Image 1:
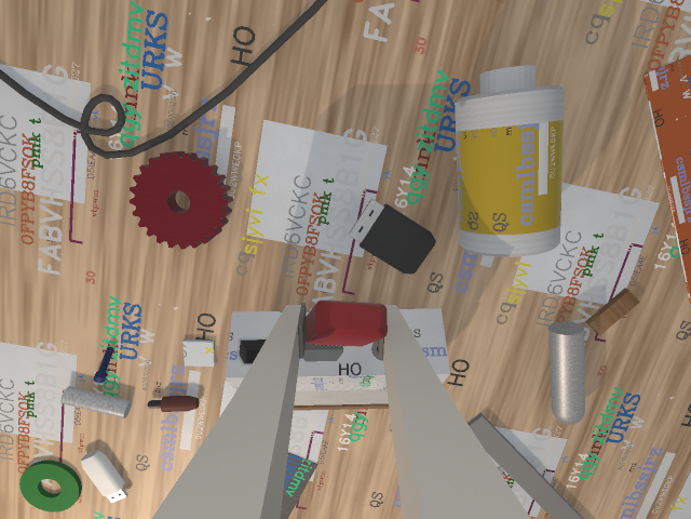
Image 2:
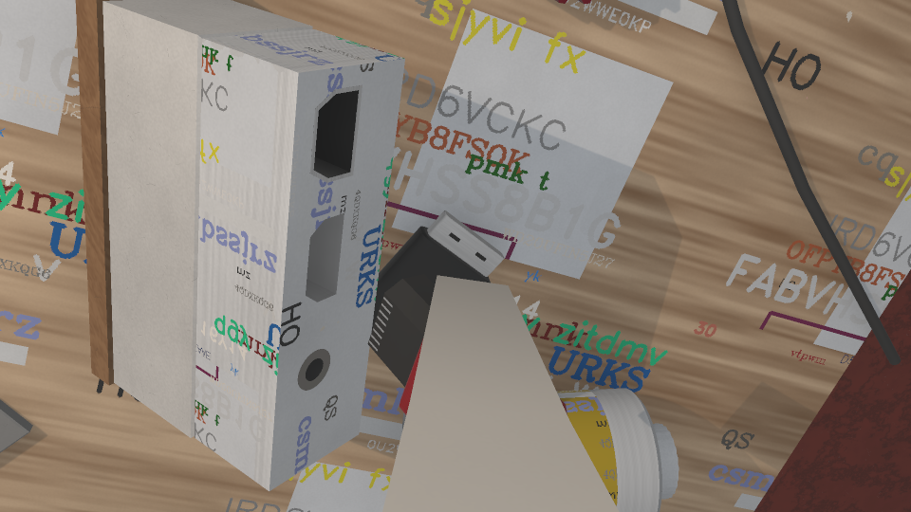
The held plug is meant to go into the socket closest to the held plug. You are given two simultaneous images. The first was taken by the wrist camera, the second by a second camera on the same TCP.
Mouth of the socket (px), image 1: (321, 350)
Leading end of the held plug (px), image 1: (329, 334)
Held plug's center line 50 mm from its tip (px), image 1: (353, 318)
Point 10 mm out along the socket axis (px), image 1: (320, 344)
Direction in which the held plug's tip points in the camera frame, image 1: [-0.20, 0.28, 0.94]
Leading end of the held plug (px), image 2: (393, 314)
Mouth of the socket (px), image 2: (324, 260)
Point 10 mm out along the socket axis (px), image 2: (354, 275)
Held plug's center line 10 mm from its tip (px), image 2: (417, 340)
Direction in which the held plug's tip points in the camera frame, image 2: [-0.60, -0.58, 0.55]
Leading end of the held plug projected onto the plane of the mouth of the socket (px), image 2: (323, 278)
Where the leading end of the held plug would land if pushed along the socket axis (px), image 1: (330, 349)
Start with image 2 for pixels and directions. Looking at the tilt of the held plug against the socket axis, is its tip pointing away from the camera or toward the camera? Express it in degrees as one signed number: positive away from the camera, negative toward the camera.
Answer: 4.4
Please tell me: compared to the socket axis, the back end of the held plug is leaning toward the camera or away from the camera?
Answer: Toward
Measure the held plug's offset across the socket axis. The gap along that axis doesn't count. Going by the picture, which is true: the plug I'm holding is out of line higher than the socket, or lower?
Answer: lower
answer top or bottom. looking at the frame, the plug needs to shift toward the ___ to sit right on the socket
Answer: top
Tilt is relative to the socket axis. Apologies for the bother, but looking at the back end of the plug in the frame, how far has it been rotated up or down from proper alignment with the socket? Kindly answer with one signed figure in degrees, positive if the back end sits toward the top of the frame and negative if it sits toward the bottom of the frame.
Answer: -16.6°
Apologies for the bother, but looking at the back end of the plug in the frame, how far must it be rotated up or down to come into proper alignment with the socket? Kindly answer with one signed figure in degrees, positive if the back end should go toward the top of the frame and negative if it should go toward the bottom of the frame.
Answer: +16.6°
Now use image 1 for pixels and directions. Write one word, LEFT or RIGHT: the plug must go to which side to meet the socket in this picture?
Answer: LEFT
